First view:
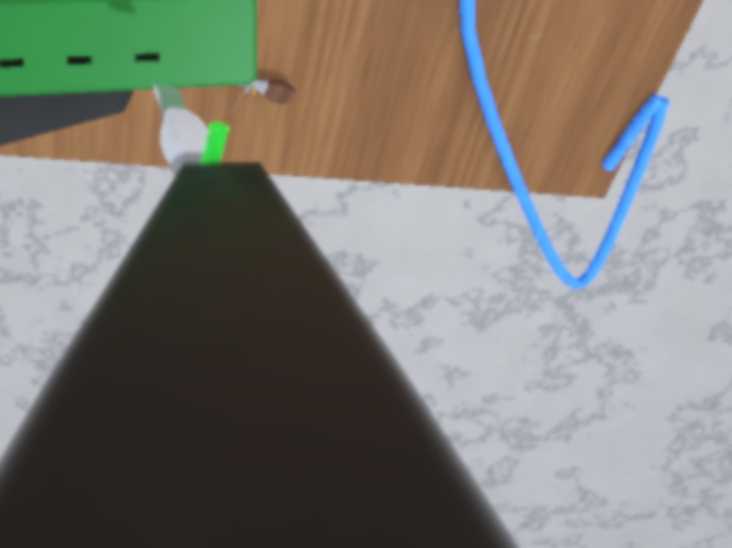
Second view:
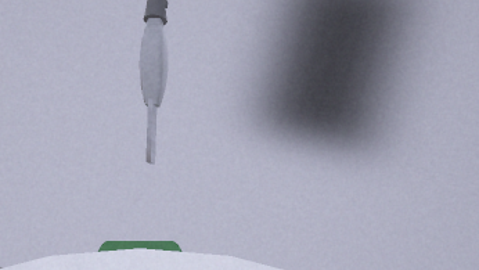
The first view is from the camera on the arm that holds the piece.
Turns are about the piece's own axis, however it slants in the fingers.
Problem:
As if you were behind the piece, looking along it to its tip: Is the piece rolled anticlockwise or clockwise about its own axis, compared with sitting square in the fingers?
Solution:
clockwise
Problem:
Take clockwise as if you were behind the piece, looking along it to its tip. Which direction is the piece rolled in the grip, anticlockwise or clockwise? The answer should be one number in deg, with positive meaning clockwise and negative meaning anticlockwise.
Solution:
14
